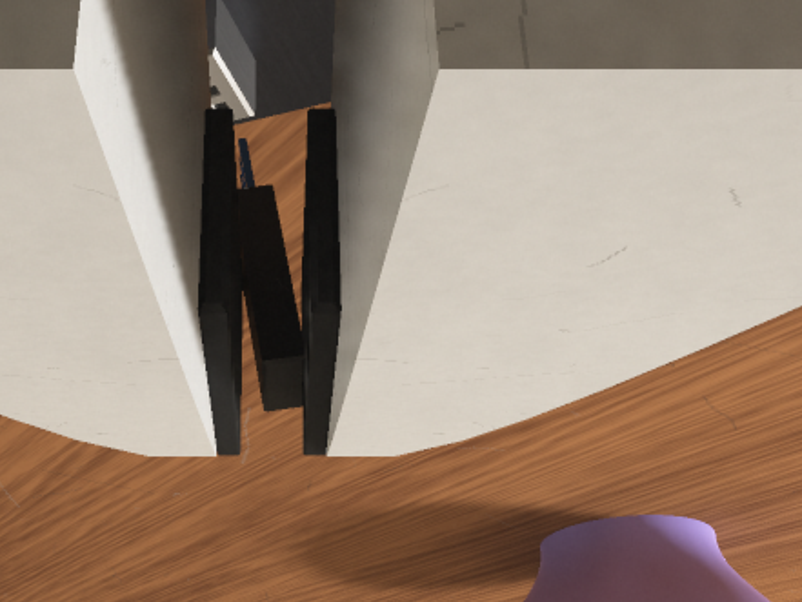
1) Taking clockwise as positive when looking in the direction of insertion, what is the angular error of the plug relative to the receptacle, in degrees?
20°
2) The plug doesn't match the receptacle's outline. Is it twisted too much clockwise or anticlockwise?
clockwise
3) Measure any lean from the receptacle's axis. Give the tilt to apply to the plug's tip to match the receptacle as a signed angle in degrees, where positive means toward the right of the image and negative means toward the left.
+9°
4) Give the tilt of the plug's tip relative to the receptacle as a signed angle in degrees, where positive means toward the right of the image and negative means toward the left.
-9°
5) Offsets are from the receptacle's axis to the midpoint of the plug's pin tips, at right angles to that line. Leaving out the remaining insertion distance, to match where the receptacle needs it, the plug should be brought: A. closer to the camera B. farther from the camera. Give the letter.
B
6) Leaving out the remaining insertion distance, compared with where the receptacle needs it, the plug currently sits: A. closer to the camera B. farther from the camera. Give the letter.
A
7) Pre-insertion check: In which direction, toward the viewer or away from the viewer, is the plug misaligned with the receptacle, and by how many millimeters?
Toward the viewer, 1.1 mm
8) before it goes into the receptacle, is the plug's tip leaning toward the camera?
no
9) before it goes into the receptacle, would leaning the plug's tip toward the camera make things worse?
no
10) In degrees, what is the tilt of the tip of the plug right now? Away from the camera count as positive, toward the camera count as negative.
+3°
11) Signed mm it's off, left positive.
-3.2 mm
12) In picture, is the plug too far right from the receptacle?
Yes
